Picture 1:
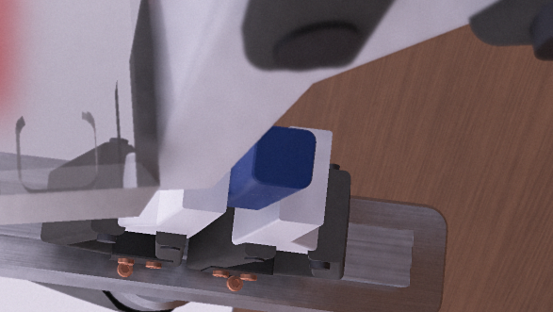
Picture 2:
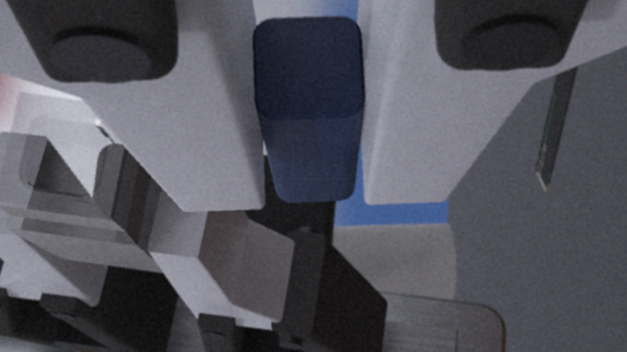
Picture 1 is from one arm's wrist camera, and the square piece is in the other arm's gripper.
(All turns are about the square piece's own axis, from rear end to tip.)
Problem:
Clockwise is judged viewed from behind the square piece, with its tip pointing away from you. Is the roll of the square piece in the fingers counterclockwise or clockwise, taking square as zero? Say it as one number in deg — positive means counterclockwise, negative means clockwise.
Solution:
0.0

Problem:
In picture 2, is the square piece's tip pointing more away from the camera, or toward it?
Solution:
Away

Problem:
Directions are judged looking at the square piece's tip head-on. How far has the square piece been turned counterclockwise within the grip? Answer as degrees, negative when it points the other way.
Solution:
0.0
